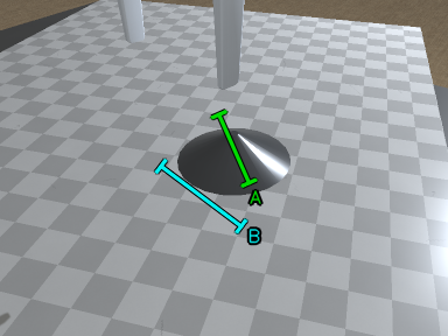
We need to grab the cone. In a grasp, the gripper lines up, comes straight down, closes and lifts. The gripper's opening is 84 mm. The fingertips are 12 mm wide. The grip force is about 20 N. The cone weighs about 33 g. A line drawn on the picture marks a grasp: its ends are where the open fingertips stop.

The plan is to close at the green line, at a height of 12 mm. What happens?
It slips out of the fingers as they lift.
